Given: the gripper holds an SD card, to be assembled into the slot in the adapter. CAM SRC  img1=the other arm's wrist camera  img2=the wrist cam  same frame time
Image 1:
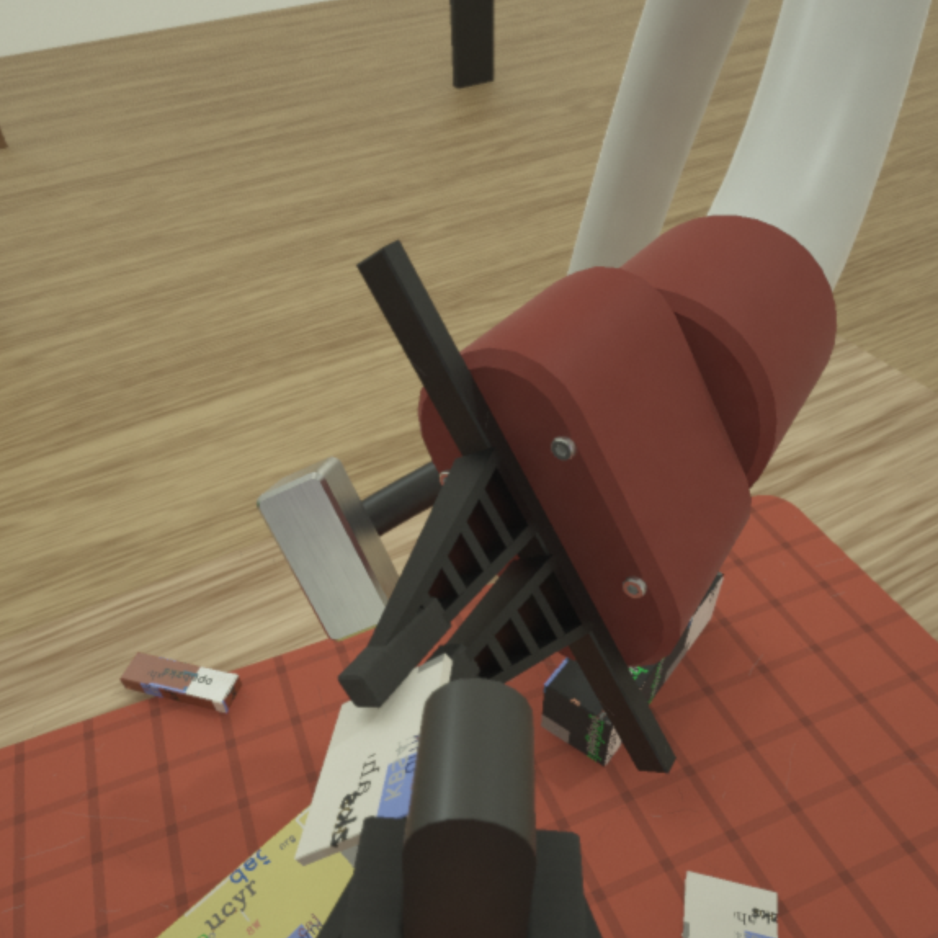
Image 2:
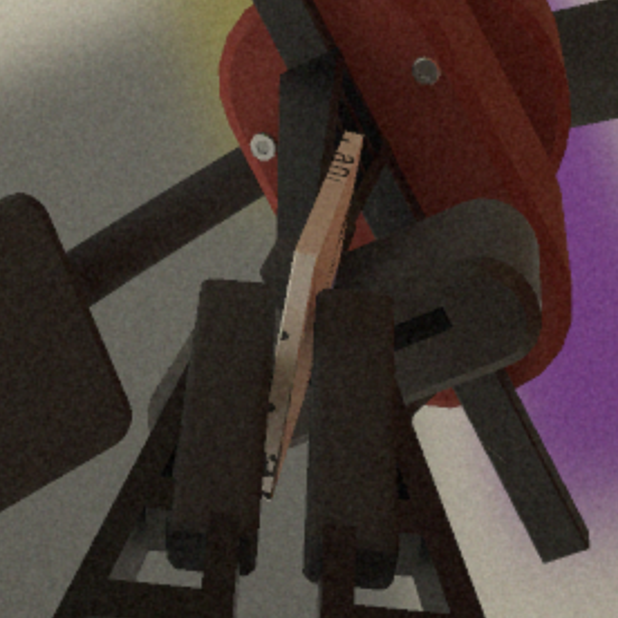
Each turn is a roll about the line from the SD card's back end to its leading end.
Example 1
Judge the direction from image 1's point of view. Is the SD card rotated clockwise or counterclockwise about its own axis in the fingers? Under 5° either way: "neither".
counterclockwise
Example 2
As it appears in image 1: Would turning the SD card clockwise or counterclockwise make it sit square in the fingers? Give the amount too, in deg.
clockwise, 7°
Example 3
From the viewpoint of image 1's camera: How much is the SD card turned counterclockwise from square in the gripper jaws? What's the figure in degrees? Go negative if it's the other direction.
7
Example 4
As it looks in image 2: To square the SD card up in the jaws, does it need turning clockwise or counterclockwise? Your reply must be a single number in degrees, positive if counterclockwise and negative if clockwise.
7
